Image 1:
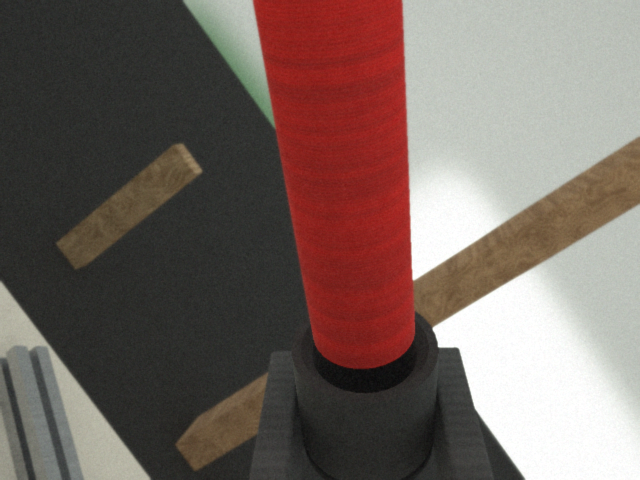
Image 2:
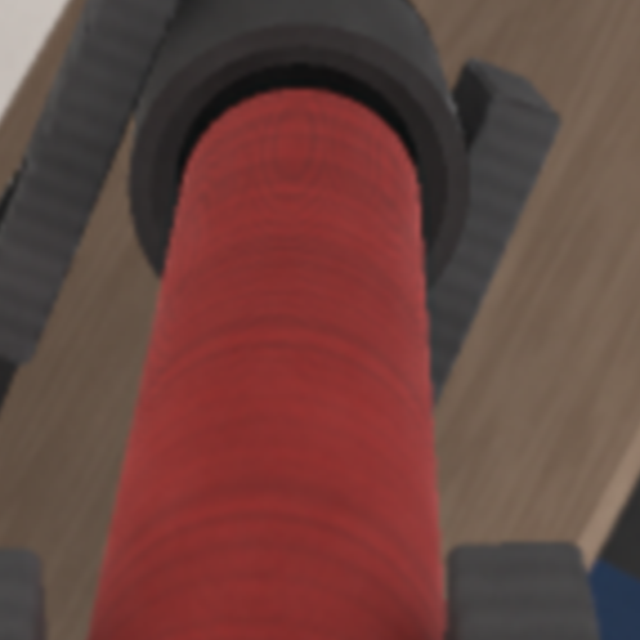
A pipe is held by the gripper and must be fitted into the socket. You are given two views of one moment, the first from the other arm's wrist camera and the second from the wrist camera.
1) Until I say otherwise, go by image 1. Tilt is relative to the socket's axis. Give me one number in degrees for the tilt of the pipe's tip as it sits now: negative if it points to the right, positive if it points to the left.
-3°
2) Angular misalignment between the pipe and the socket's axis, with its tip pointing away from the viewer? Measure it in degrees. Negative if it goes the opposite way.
+1
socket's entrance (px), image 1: (364, 344)
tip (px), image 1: (363, 329)
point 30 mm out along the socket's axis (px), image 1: (358, 192)
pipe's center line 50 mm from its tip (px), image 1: (330, 26)
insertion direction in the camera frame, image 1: [0.07, 0.82, 0.57]
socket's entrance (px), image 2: (298, 188)
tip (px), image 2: (299, 202)
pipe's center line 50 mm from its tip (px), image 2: (277, 502)
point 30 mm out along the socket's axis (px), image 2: (313, 341)
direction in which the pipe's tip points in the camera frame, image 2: [0.10, -0.28, 0.95]
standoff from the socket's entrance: 3.4 mm
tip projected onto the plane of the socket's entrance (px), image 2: (298, 187)
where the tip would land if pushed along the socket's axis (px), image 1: (364, 344)
